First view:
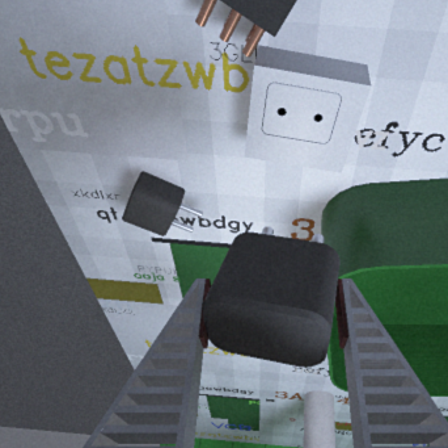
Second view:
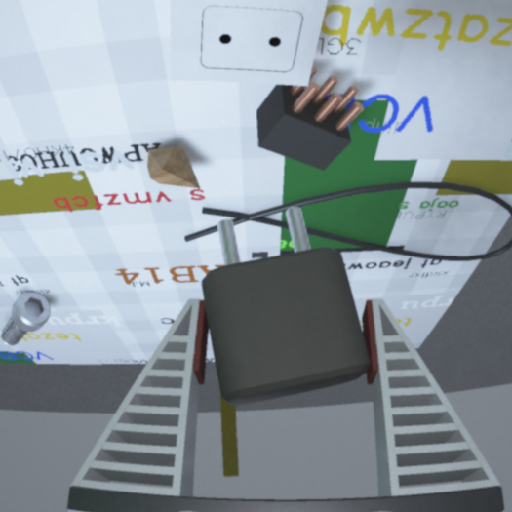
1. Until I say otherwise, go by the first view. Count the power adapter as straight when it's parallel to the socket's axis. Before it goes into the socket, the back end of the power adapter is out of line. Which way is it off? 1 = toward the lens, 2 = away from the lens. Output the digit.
1
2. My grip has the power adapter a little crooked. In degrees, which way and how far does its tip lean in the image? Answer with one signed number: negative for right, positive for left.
-7.9°
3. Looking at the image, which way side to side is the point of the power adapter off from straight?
Right
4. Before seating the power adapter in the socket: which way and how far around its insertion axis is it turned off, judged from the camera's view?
counterclockwise 8.0°
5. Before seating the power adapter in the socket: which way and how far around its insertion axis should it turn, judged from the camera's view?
clockwise 8.0°
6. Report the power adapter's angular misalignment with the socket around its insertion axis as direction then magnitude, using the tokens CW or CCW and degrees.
CCW 8.0
